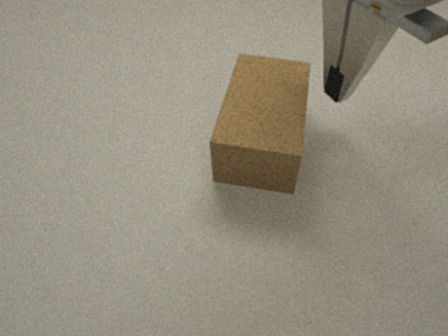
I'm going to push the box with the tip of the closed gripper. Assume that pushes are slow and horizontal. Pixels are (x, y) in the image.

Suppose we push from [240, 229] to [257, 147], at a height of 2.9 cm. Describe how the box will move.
It slides along with almost no turn.
